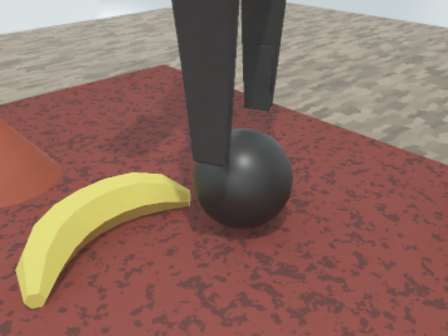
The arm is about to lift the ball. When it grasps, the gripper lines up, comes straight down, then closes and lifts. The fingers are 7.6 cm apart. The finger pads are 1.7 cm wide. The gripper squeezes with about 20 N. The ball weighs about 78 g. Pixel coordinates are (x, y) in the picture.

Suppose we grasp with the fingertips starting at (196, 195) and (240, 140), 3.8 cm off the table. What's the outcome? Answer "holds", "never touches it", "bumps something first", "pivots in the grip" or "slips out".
holds
